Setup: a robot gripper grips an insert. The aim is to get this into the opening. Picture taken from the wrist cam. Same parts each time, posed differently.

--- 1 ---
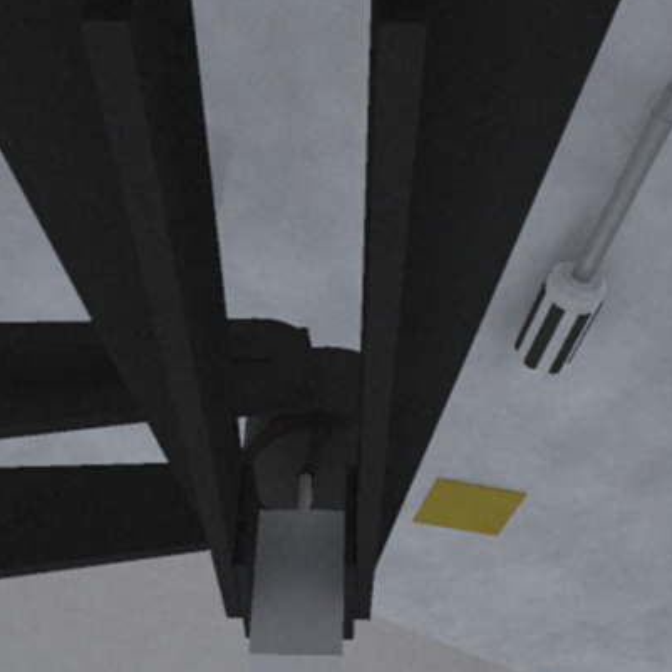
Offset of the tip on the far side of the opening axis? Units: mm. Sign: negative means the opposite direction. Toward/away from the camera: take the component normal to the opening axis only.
0

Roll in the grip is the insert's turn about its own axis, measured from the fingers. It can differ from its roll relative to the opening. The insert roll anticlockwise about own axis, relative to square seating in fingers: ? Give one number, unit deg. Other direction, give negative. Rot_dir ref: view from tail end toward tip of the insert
0

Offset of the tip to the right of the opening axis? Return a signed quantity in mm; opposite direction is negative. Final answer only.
0

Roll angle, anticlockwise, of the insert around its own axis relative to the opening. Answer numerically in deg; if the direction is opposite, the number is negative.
0

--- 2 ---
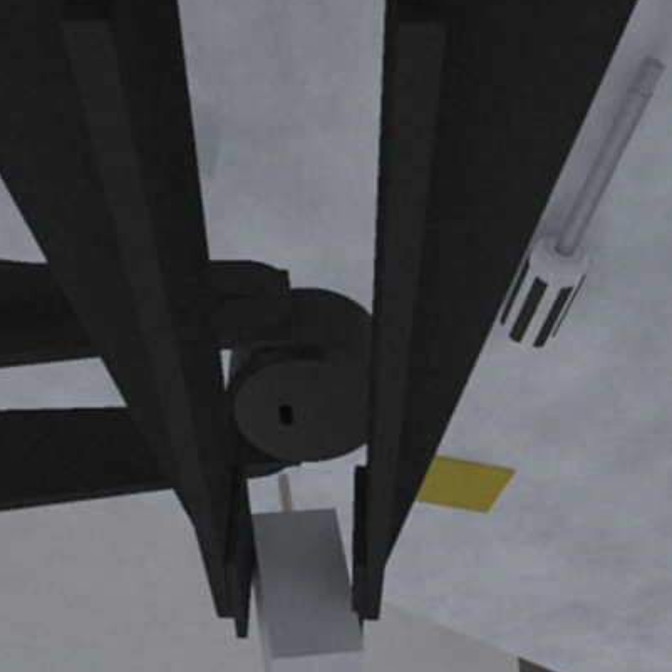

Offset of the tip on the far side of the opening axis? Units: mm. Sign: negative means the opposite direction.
-1

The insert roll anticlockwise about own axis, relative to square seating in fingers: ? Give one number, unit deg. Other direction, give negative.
-6

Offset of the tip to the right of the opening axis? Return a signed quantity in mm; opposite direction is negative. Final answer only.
0

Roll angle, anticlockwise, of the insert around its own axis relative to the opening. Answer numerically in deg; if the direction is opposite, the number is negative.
-6

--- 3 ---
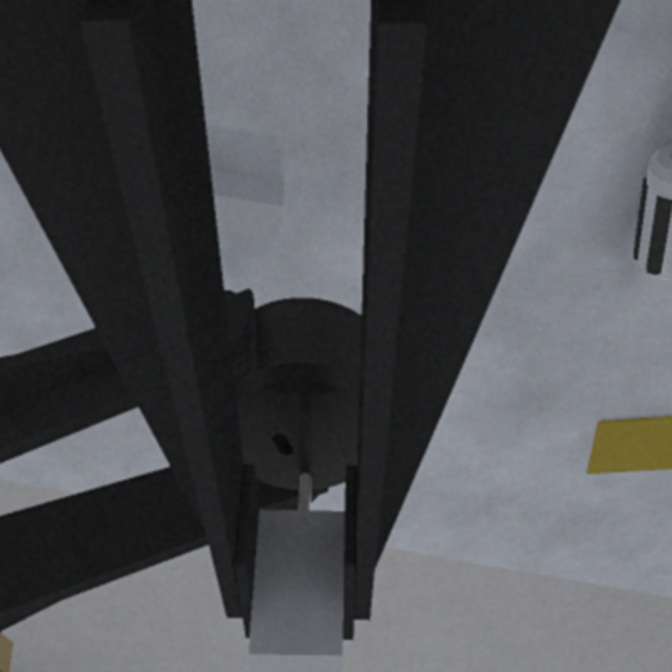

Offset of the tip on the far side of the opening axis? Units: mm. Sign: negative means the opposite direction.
9

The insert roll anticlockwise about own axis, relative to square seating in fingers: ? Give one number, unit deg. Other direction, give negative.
0

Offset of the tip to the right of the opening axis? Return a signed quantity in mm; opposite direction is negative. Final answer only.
5

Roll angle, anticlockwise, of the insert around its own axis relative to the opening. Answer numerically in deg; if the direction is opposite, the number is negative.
-20

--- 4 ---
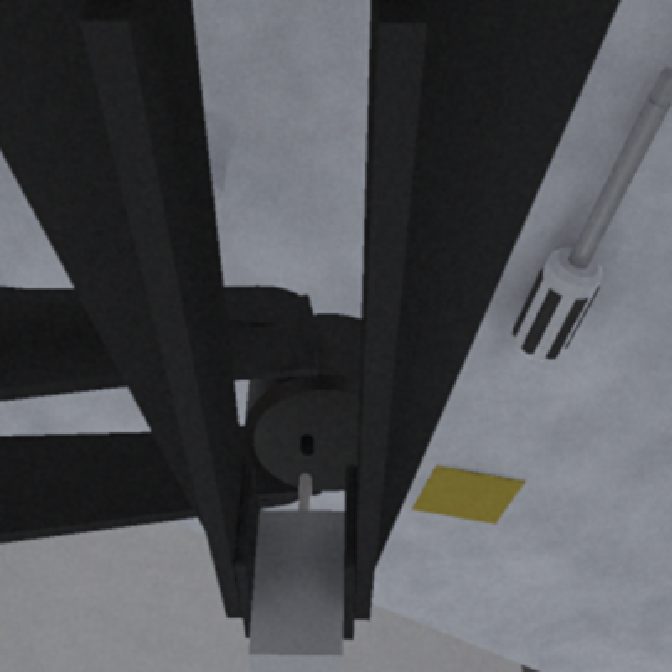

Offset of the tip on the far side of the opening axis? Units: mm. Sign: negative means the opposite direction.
0

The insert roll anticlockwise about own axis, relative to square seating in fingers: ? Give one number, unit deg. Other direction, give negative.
0

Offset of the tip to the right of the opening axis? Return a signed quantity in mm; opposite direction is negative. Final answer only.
0

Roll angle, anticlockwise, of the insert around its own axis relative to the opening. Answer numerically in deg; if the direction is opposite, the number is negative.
0

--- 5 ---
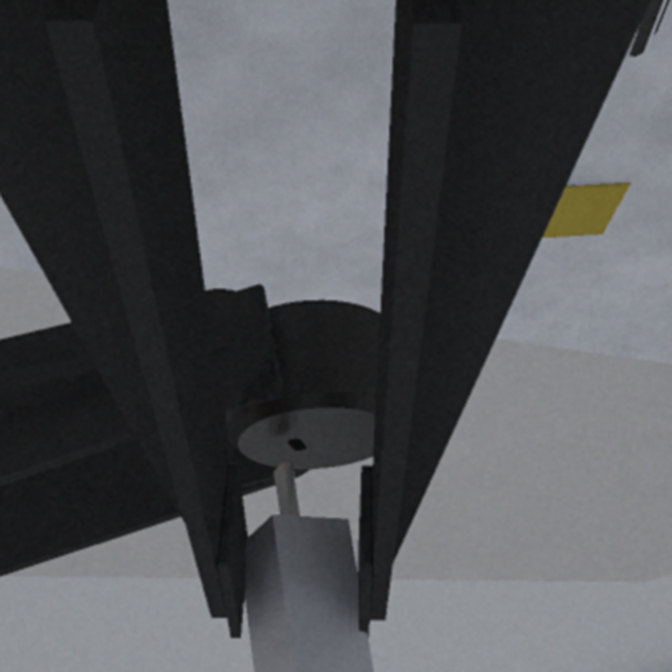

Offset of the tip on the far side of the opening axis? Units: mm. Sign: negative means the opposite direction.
1

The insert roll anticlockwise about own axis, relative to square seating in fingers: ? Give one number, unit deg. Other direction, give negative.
-29

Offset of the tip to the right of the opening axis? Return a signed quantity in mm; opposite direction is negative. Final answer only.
-3

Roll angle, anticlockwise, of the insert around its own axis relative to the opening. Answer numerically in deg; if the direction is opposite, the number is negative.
-42

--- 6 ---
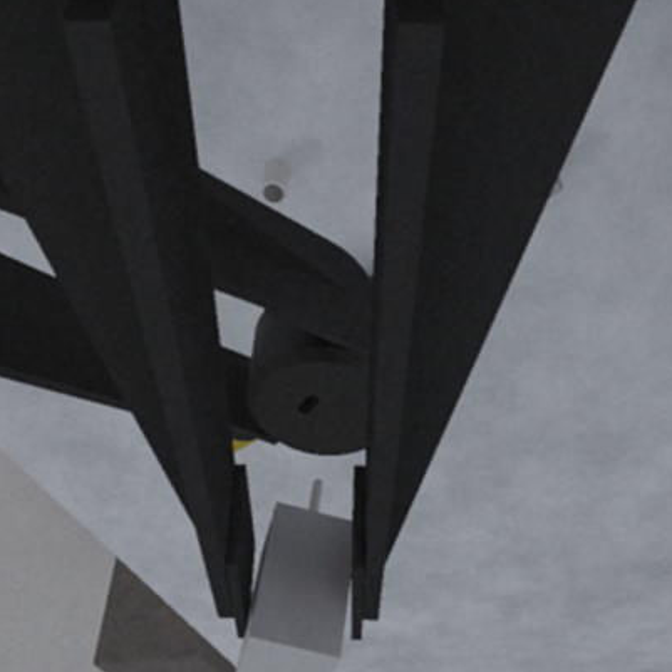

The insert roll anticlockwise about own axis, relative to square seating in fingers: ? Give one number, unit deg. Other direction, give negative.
-14

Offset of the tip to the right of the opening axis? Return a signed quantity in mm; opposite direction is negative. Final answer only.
3

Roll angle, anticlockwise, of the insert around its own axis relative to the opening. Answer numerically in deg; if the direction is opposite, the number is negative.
20
